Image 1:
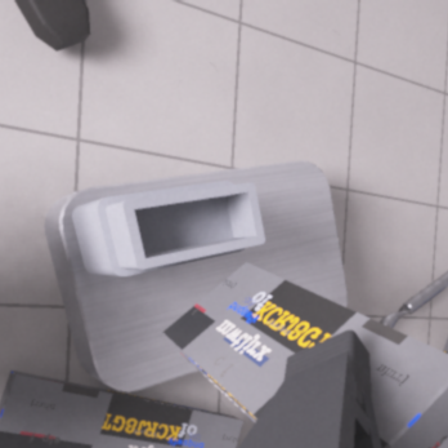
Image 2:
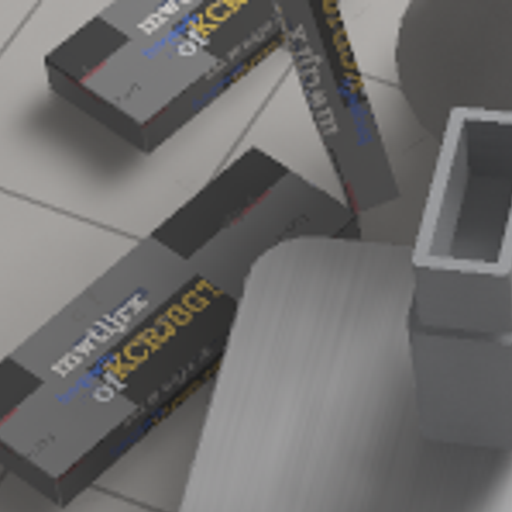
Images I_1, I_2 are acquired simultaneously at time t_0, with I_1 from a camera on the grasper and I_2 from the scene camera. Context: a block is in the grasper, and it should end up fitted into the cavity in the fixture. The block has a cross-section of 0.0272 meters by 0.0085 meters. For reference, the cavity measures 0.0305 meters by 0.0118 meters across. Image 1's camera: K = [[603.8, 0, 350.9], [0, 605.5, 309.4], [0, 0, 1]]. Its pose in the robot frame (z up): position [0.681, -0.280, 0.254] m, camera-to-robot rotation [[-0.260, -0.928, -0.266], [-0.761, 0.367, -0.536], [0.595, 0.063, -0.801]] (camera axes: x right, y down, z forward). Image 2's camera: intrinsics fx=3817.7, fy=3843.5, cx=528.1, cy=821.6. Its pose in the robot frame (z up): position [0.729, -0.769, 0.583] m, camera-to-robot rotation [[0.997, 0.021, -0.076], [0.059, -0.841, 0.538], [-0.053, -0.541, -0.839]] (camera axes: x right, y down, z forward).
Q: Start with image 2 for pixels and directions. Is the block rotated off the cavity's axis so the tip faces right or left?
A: right
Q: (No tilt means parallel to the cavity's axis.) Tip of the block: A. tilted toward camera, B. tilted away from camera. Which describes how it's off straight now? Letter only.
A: A
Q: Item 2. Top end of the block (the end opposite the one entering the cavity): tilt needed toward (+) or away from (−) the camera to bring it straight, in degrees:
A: 7°
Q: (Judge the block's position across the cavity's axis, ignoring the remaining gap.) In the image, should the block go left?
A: No
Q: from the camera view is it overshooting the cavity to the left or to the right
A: to the left
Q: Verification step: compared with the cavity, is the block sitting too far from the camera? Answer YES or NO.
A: YES
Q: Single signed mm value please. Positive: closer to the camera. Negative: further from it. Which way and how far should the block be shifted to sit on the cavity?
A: 7.7
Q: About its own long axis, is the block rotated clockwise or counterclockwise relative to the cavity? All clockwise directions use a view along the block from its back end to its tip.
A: counterclockwise
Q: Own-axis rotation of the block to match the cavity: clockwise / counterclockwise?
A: clockwise
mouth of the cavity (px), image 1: [199, 223]
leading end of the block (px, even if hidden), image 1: [214, 307]
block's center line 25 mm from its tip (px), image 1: [257, 336]
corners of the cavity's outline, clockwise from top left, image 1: [134, 209], [248, 191], [256, 236], [145, 258]
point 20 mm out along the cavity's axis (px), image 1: [234, 219]
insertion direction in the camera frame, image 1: [-0.59, -0.06, 0.80]
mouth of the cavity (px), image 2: [480, 189]
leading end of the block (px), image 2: [356, 158]
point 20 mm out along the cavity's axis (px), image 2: [472, 105]
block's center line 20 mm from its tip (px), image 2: [325, 66]
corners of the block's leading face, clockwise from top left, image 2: [315, 119], [357, 103], [397, 197], [354, 214]
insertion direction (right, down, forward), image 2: [0.05, 0.54, 0.84]
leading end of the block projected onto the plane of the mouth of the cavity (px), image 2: [357, 168]
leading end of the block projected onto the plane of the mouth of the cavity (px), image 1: [210, 307]
